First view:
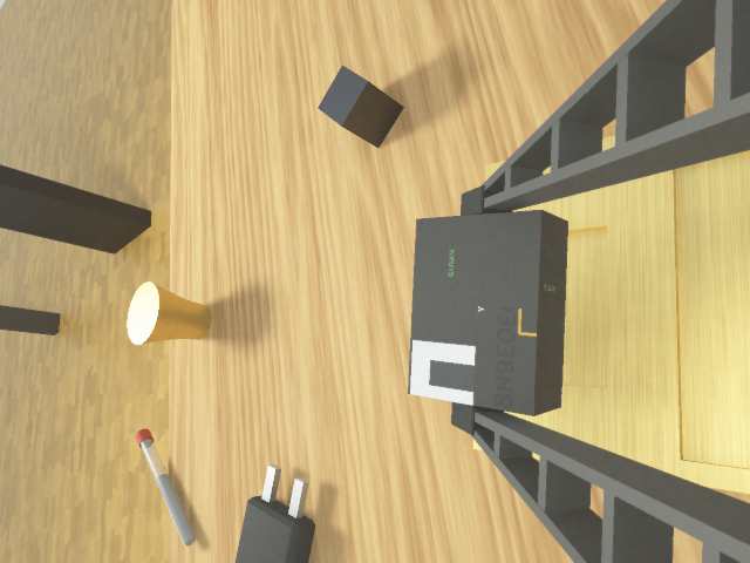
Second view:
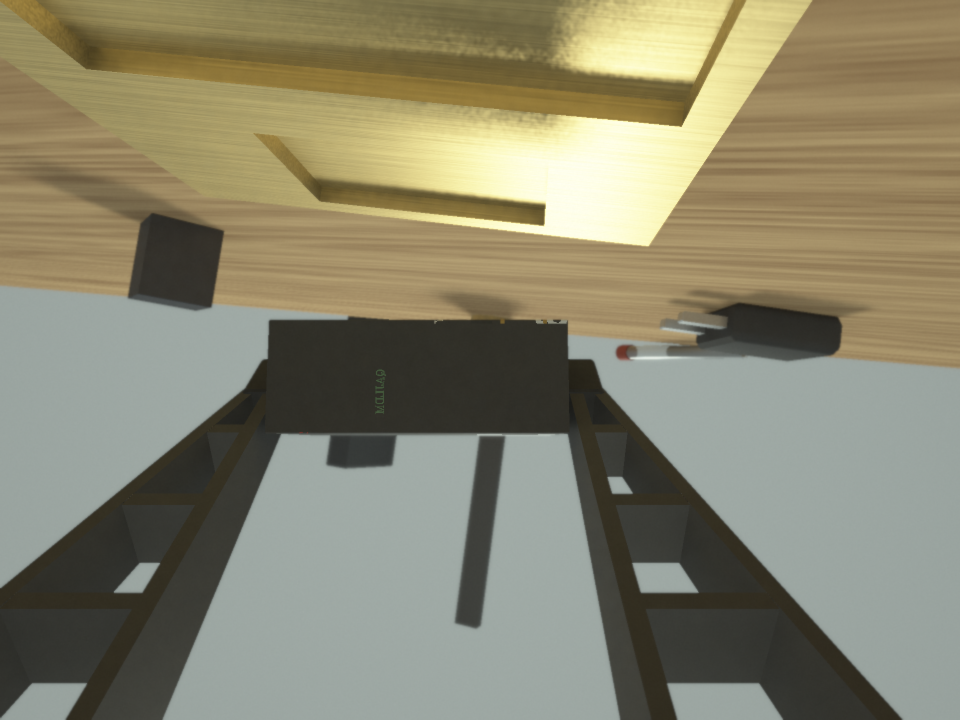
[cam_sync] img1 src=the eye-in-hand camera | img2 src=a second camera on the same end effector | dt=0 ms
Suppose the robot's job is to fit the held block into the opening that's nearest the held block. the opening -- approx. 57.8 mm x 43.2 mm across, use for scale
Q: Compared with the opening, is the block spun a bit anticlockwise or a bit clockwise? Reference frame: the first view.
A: clockwise
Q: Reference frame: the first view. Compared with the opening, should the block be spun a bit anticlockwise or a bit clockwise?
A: anticlockwise
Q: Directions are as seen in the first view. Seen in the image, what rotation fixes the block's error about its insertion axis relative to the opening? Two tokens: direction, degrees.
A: anticlockwise 4
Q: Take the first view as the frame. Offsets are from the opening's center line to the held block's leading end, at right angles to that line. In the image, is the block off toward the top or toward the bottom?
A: Bottom
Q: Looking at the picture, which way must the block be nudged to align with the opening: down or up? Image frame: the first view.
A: Up
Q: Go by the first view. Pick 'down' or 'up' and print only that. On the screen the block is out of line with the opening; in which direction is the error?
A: down
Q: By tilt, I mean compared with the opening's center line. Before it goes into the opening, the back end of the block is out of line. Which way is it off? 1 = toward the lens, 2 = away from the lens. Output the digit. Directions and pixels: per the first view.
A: 1
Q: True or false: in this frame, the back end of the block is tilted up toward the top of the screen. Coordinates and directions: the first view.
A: False
